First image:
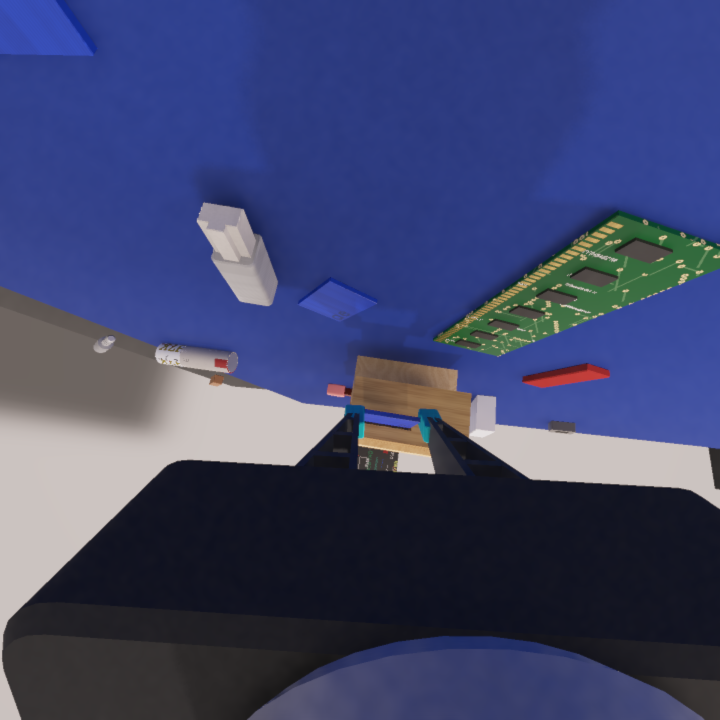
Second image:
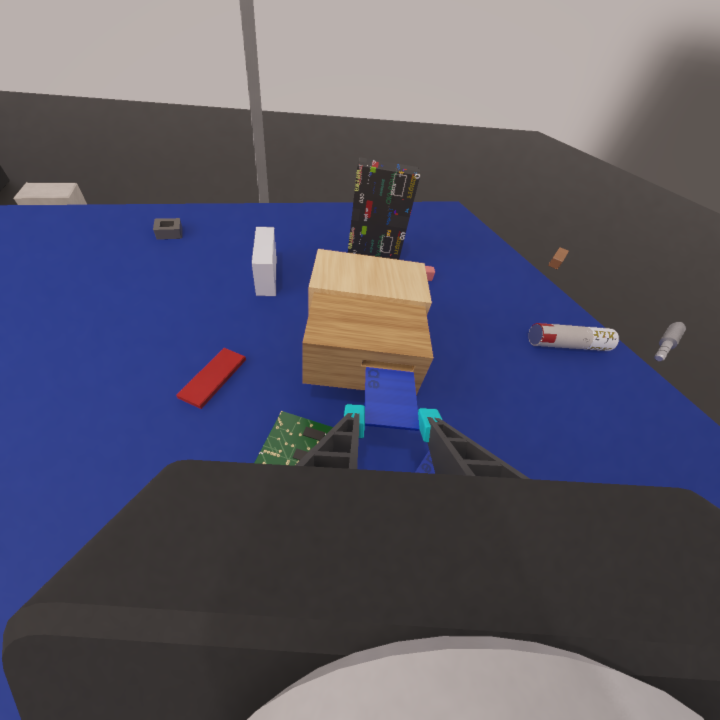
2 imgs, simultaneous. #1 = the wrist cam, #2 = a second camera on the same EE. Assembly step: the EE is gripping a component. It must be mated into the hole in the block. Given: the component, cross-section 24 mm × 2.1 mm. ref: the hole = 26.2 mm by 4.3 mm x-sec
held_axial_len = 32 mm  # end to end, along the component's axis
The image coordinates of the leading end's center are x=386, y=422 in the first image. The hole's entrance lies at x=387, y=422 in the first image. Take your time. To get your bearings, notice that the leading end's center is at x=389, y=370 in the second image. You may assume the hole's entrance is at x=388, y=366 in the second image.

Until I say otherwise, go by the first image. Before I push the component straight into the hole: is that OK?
Yes. It's lined up and straight, so slide it straight in.
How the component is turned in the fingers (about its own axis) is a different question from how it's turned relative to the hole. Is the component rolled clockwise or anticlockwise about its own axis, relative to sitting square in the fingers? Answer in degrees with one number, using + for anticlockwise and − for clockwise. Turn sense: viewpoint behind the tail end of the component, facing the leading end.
-6
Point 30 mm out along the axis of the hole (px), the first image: x=393, y=415
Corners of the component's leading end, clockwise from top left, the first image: x=364, y=416, x=409, y=424, x=409, y=428, x=363, y=420
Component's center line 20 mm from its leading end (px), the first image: x=390, y=418
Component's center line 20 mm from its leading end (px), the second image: x=391, y=404
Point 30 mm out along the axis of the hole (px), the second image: x=389, y=417
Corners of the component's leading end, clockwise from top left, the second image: x=366, y=366, x=413, y=371, x=412, y=374, x=365, y=369
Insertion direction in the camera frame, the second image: [0.04, -0.74, 0.67]
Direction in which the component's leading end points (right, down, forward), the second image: [0.04, -0.74, 0.67]
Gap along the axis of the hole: 0.34 cm
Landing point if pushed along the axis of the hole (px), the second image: x=389, y=365
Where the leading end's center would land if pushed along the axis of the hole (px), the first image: x=386, y=423
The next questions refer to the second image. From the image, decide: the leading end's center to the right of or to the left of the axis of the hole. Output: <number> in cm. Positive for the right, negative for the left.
0.06
